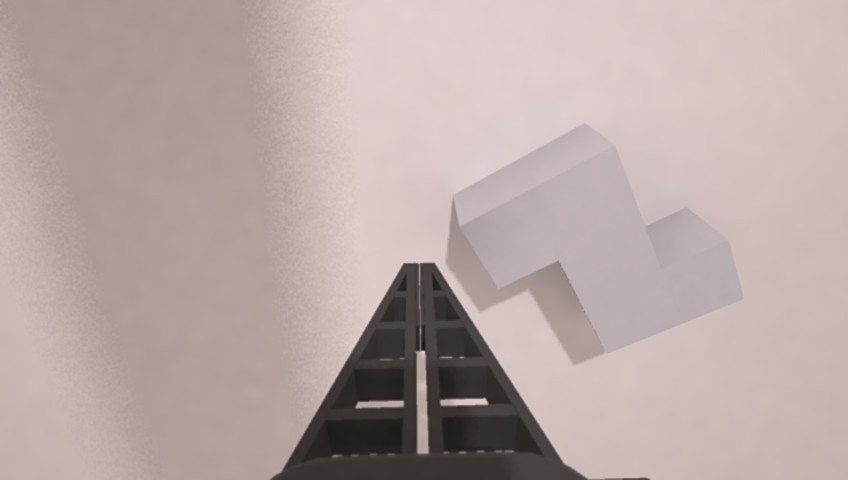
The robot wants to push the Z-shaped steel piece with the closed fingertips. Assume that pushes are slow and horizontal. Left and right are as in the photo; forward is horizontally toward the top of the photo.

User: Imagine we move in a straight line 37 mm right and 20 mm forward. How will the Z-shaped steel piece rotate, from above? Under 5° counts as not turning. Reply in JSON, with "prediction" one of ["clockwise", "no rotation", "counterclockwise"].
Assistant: {"prediction": "clockwise"}
